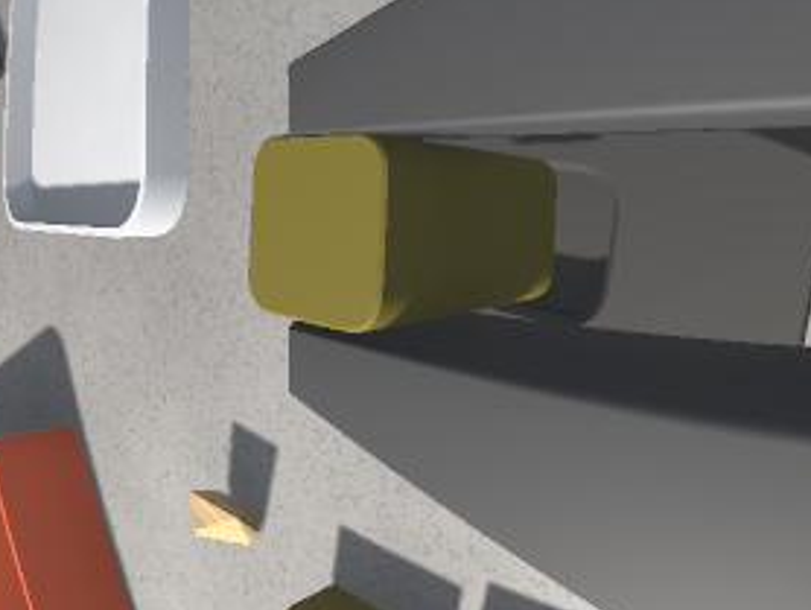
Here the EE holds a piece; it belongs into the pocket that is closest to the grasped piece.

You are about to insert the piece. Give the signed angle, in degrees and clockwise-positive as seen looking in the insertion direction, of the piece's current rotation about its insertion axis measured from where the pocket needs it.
-6°
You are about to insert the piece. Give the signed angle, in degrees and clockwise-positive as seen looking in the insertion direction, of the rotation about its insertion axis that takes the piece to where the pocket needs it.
+6°
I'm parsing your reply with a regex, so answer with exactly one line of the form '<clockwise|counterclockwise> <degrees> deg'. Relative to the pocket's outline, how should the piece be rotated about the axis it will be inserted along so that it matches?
clockwise 6 deg
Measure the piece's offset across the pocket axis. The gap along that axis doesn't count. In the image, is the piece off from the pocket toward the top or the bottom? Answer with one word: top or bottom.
top
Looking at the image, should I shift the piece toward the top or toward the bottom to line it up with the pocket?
Shift it toward the bottom of the image.
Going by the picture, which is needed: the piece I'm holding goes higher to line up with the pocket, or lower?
lower
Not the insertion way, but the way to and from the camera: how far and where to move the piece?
1.6 mm farther from the camera
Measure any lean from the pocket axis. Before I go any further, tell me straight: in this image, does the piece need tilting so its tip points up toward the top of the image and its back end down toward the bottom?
Yes
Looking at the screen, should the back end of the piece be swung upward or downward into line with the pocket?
downward
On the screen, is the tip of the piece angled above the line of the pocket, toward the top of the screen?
No
